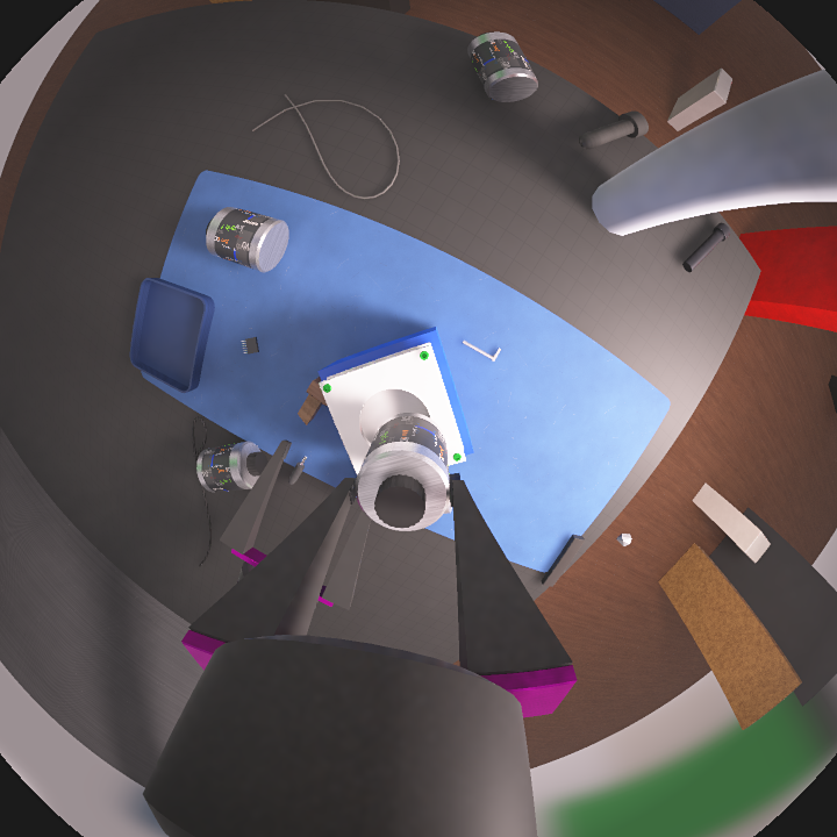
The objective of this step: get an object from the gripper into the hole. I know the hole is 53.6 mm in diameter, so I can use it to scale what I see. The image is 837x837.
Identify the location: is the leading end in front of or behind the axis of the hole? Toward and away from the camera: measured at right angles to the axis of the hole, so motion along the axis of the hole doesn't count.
Behind

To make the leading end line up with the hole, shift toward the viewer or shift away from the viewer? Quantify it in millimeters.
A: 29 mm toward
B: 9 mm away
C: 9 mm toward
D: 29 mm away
C

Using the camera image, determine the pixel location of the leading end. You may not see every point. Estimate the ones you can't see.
(410, 446)

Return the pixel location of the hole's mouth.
(394, 424)

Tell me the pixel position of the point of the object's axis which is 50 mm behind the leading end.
(404, 480)

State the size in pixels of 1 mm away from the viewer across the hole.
1.3

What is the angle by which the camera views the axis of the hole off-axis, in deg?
21°

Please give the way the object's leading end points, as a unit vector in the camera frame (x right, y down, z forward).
[0.05, -0.32, 0.95]

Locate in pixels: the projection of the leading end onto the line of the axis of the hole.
(392, 429)

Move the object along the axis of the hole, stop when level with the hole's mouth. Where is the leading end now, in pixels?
(411, 440)

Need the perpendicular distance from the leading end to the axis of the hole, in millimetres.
17 mm
